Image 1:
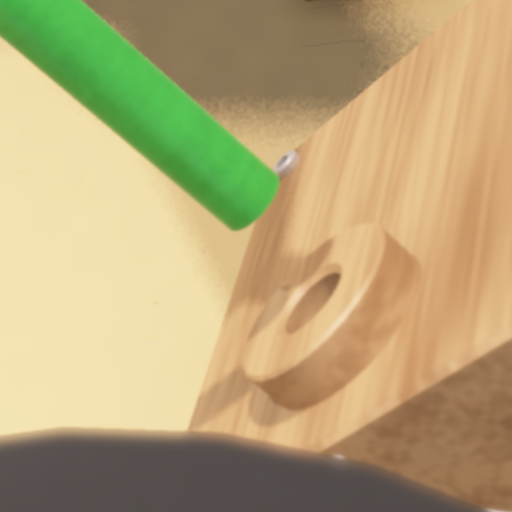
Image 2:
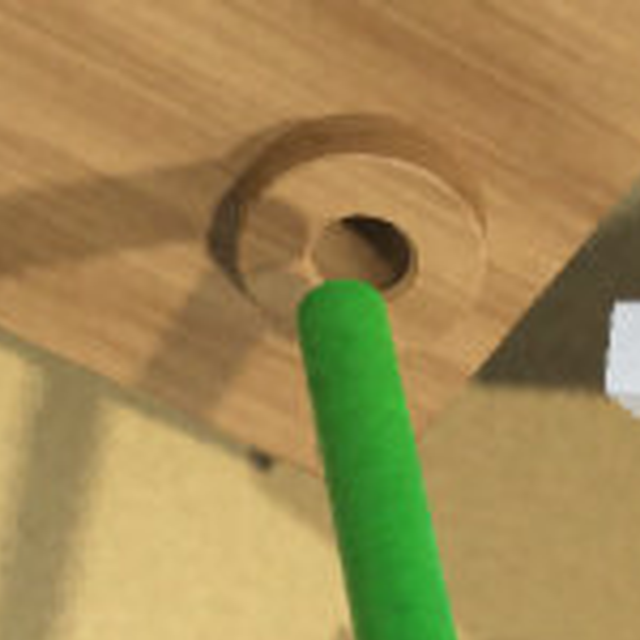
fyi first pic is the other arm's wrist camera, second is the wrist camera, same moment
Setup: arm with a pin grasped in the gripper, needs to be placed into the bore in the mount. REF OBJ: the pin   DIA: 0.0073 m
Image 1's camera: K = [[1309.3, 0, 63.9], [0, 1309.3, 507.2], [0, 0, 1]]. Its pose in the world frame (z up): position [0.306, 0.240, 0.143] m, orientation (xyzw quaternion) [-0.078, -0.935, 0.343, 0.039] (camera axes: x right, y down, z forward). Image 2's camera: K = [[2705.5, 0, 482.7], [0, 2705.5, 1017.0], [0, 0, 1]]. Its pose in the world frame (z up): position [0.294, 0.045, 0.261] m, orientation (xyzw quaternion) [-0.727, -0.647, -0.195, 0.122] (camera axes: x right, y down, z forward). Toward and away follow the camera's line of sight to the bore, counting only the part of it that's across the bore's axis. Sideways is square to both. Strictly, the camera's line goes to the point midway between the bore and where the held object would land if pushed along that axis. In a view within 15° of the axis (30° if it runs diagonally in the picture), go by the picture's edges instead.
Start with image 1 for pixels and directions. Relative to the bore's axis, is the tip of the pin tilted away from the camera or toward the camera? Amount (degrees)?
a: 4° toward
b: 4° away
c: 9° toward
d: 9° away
d
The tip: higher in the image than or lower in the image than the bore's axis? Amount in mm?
higher, 3.8 mm
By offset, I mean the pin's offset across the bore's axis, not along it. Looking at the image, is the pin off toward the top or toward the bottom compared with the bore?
It's off toward the top of the image.
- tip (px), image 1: (252, 201)
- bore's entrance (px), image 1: (308, 299)
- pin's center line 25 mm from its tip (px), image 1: (71, 45)
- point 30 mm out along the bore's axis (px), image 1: (92, 113)
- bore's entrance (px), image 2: (361, 261)
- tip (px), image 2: (340, 316)
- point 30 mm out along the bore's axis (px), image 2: (349, 517)
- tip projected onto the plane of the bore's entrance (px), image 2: (345, 224)
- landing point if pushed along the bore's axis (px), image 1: (330, 269)
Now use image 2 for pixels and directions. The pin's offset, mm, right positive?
-1.4 mm
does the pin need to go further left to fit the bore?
no
